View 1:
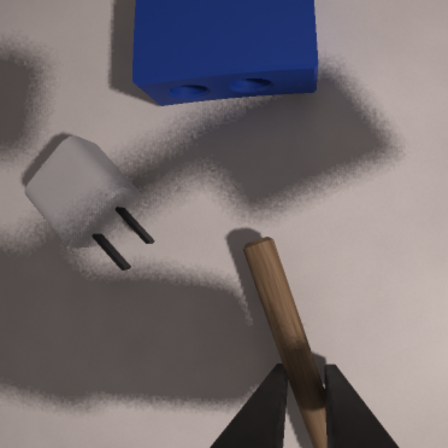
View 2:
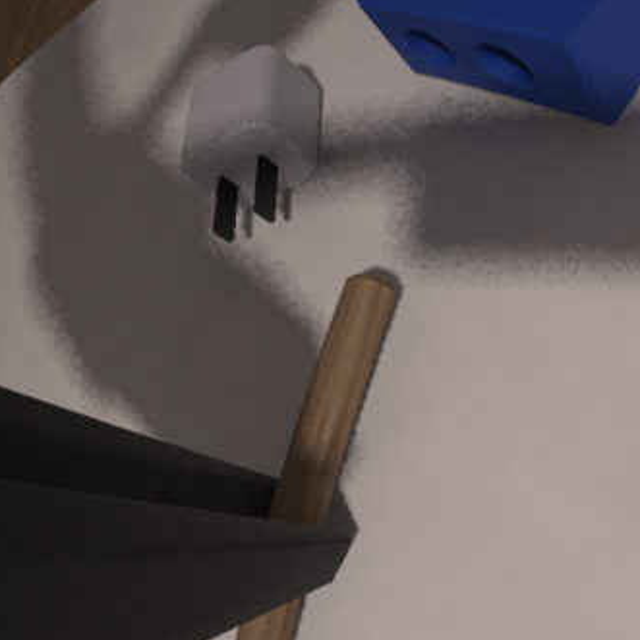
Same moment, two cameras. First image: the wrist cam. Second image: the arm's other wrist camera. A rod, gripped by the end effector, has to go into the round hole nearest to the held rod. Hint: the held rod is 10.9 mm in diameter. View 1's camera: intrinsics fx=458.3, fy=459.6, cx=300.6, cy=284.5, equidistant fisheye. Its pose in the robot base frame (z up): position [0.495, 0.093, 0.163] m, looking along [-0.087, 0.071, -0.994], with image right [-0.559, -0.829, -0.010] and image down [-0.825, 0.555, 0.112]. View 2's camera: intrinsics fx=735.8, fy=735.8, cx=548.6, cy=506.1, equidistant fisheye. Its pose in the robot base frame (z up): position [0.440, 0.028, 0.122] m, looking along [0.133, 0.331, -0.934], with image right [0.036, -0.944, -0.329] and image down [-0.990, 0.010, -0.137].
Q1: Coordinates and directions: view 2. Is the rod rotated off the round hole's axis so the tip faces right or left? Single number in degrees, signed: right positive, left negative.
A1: -11
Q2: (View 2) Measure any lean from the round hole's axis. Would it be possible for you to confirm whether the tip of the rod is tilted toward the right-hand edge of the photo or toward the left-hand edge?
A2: It is tilted toward the left-hand edge.
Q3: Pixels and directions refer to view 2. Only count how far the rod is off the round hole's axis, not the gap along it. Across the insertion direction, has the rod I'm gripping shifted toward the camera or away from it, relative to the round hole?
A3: It has shifted away from the camera.
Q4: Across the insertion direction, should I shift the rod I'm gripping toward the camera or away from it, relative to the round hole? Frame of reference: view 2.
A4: I should shift it toward the camera.
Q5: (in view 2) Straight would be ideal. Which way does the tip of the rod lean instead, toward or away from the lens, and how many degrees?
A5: Away from the lens, 11°
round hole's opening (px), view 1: (251, 85)
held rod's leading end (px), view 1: (256, 240)
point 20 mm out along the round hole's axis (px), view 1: (253, 143)
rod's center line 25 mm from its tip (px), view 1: (280, 310)
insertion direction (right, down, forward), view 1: [-0.05, -0.99, -0.11]
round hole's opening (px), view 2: (503, 66)
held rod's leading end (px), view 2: (374, 281)
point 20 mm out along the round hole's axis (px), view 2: (449, 139)
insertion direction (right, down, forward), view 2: [0.52, -0.85, -0.06]
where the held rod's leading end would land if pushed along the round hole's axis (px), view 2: (509, 81)
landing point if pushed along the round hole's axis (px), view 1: (250, 91)
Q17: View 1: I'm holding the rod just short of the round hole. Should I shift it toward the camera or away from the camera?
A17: I should shift it toward the camera.
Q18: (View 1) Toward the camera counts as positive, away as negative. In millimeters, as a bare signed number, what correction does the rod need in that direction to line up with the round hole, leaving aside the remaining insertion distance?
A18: 6.0
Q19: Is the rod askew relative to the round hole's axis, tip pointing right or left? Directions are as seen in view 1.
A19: left
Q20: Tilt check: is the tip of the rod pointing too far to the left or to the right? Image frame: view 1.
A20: left
